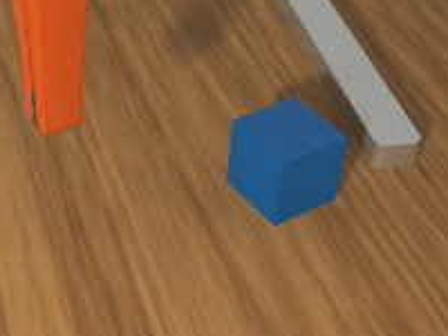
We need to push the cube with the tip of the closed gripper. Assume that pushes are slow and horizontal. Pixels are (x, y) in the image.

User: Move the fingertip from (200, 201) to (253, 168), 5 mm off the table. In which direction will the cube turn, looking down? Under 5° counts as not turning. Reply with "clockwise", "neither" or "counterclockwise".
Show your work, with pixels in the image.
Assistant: In the image, it goes mostly right.
The center of mass is at (284, 160). Projected to the push's height, it's at (281, 182).
The push's line passes above the center of mass.
Pushing right, above the center of mass, turns it clockwise.
Answer: clockwise
